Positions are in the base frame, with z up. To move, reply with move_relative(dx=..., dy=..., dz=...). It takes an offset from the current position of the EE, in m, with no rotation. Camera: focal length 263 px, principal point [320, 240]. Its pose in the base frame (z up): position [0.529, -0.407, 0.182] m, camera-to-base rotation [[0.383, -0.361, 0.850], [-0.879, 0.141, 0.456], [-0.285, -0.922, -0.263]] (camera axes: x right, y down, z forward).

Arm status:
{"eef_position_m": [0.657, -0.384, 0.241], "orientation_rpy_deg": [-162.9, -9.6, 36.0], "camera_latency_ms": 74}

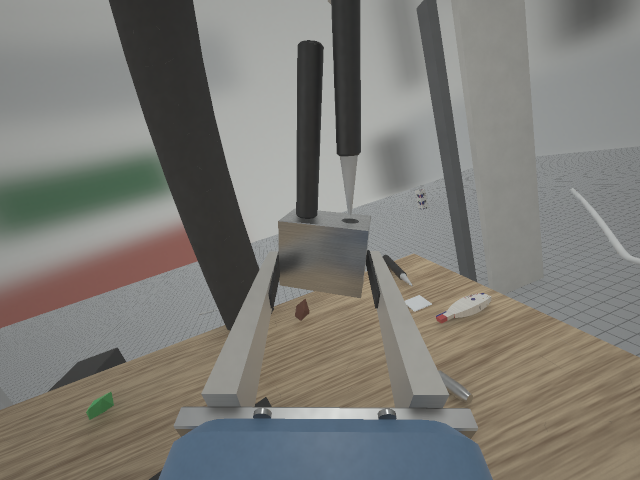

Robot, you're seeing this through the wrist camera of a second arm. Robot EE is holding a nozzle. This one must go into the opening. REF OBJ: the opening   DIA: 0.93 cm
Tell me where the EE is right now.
[0.657, -0.384, 0.241]
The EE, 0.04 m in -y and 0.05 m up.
move_relative(dx=0.000, dy=-0.040, dz=0.050)
